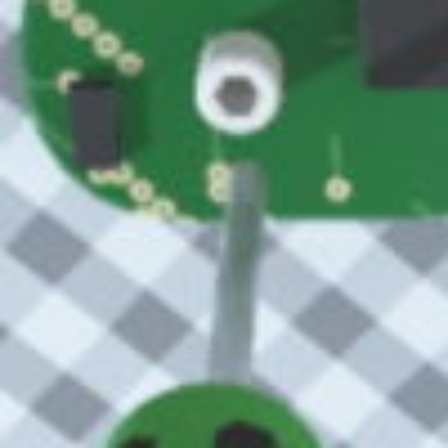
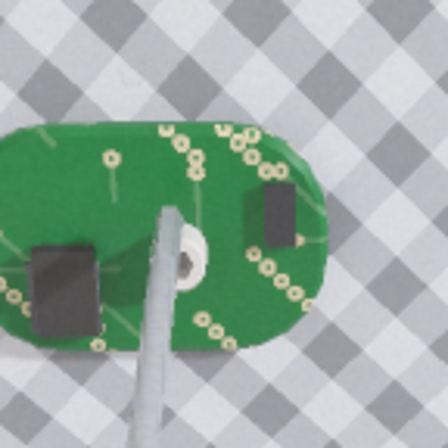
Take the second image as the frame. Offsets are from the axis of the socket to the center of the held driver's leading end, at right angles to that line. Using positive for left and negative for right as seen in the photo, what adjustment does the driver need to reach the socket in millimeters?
-1.4 mm

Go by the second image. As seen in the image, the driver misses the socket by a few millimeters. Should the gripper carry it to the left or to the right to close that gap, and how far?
To the right, 1.4 mm

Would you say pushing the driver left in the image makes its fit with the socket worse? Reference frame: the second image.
Yes

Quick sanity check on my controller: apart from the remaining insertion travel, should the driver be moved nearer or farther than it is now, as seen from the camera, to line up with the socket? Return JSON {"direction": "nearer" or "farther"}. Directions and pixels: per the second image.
{"direction": "farther"}

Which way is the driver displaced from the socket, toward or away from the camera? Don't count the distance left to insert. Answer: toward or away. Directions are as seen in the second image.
toward

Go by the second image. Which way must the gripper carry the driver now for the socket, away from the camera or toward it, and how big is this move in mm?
Away from the camera, 6.0 mm.

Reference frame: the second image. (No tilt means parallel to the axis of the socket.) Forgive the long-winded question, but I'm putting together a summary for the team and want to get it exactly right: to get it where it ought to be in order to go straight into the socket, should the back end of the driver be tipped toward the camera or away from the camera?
Toward

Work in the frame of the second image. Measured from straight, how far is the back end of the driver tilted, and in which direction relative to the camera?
10°, away from the camera
